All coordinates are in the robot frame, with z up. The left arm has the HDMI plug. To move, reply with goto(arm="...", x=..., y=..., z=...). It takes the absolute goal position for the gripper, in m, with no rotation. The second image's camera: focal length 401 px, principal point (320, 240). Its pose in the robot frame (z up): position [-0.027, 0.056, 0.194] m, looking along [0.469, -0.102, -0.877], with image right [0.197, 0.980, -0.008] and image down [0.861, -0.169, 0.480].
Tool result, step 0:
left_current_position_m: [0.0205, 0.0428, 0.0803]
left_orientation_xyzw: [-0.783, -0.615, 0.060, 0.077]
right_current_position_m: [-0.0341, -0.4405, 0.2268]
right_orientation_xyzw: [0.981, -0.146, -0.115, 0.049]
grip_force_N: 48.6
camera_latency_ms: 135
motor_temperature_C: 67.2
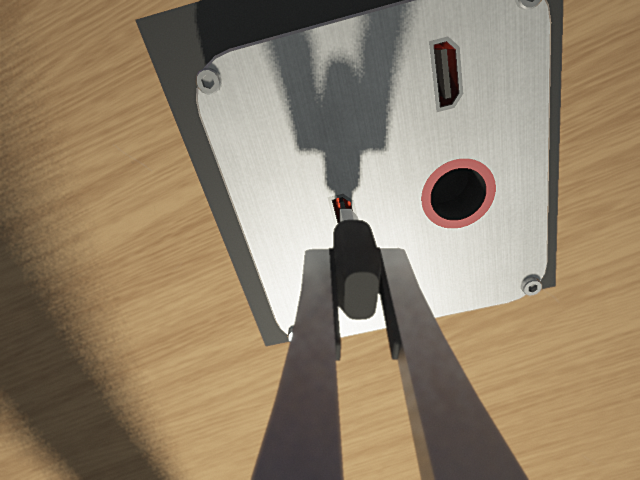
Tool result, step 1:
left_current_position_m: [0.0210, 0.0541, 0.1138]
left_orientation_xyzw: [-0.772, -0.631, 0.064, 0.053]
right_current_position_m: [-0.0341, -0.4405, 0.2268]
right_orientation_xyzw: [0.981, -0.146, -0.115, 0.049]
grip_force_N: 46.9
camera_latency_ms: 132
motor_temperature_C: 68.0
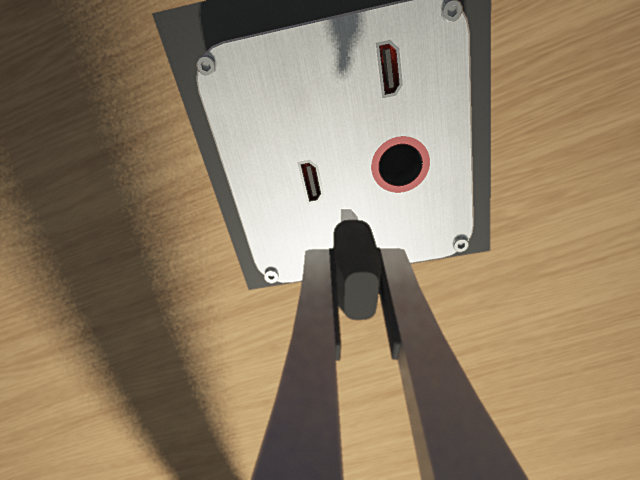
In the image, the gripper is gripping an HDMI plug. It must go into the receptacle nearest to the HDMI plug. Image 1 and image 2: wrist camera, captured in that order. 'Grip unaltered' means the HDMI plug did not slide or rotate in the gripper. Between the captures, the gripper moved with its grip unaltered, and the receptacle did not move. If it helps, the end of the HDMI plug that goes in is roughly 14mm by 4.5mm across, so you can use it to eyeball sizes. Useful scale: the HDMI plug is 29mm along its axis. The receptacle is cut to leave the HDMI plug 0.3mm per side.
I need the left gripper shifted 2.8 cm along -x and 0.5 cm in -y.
goto(arm="left", x=-0.0070, y=0.0491, z=0.1138)
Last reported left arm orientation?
[-0.772, -0.631, 0.064, 0.053]
